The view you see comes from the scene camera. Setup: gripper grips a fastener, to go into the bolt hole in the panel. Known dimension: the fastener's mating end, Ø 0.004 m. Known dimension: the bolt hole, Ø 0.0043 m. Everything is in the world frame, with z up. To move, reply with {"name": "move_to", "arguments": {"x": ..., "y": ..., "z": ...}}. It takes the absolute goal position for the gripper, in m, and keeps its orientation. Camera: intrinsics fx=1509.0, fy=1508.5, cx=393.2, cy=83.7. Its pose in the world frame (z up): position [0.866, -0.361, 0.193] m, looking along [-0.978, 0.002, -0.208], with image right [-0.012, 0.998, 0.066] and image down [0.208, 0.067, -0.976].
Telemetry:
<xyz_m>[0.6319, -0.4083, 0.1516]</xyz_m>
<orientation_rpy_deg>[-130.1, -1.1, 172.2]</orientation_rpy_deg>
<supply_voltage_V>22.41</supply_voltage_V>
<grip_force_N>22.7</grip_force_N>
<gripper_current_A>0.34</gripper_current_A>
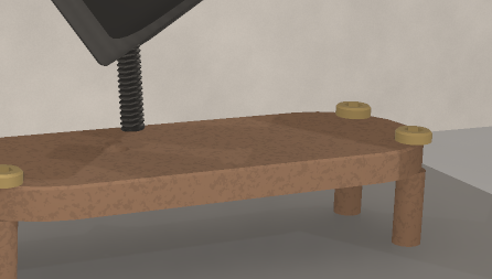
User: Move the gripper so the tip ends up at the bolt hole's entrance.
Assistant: {"name": "move_to", "arguments": {"x": 0.6342, "y": -0.4106, "z": 0.1488}}
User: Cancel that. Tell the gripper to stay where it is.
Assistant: {"name": "move_to", "arguments": {"x": 0.6319, "y": -0.4083, "z": 0.1516}}
